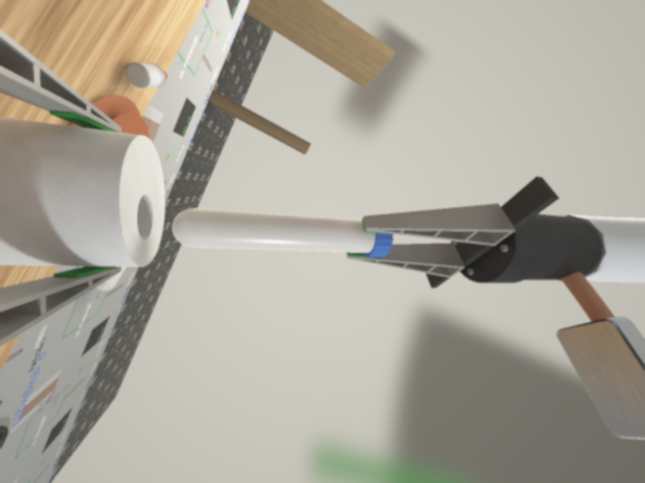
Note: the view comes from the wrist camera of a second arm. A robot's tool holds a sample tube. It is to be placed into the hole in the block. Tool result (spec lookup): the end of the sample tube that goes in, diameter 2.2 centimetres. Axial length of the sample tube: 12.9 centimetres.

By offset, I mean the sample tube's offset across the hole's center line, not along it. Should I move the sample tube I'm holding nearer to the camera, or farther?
I should move it nearer.

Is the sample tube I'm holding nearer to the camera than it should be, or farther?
It's farther than it should be.

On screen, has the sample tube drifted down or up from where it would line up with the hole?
Down

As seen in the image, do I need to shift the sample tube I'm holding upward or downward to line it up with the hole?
upward

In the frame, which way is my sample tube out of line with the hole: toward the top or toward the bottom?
bottom
